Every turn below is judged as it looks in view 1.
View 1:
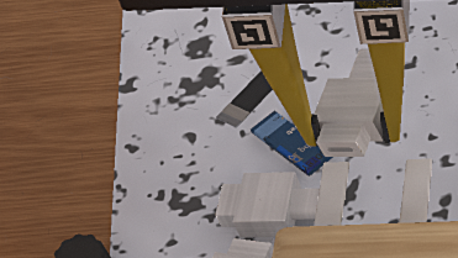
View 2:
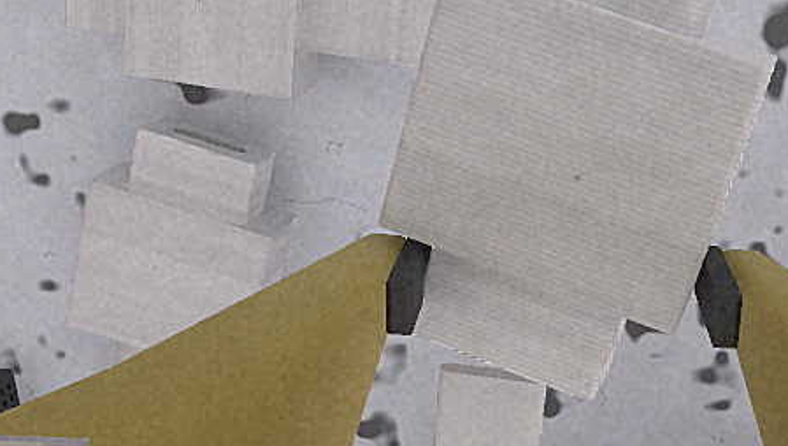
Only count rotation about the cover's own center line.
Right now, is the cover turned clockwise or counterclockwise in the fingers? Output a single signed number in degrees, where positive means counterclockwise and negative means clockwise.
13
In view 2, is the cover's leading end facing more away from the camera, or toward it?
away
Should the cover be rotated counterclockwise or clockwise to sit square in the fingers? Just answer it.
clockwise
